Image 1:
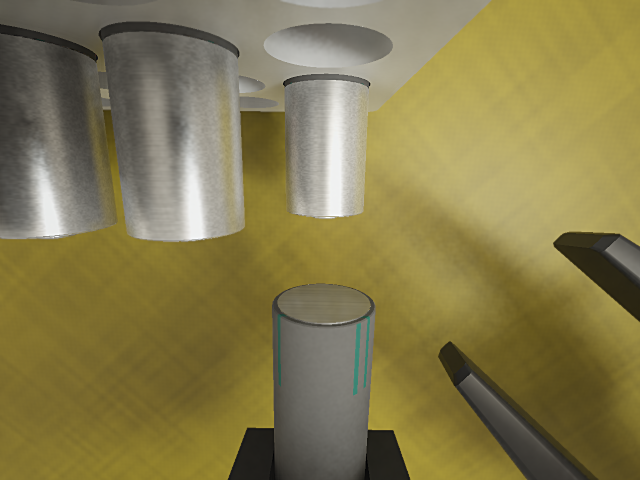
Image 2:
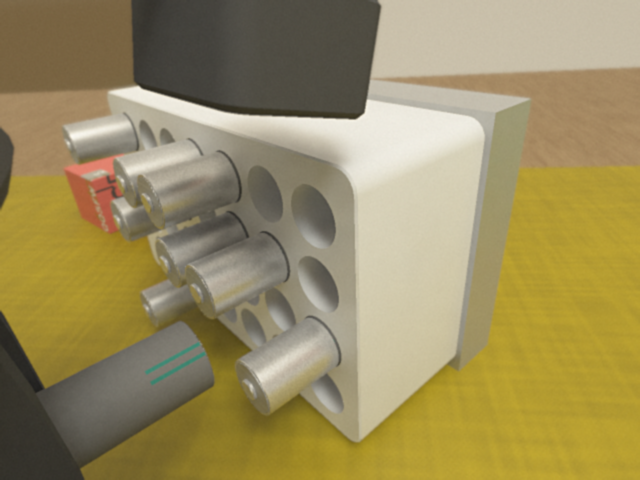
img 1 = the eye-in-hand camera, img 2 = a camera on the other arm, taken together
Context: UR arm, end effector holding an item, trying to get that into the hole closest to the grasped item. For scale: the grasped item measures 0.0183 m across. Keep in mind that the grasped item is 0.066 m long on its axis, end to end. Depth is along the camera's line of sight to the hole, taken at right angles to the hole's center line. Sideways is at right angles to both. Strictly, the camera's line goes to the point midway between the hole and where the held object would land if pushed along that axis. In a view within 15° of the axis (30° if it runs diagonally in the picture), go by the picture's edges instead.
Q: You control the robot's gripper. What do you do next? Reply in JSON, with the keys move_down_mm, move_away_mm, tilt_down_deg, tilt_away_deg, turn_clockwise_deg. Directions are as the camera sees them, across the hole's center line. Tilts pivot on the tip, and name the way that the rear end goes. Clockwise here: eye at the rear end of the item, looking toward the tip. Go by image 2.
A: {"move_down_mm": -0.1, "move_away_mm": -0.1, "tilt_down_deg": 0, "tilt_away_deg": 0, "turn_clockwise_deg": 0}
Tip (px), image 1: [323, 300]
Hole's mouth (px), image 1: [328, 49]
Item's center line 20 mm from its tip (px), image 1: [321, 397]
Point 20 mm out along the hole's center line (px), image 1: [325, 185]
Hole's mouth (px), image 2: [317, 284]
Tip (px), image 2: [196, 353]
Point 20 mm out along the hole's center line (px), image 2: [263, 315]
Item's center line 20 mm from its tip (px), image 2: [115, 398]
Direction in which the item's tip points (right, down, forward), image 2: [0.75, -0.36, 0.55]
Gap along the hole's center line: 40 mm
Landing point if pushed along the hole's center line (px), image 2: [317, 285]
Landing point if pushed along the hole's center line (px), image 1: [328, 50]

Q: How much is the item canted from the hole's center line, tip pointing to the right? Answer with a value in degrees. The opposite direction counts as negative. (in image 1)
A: 0
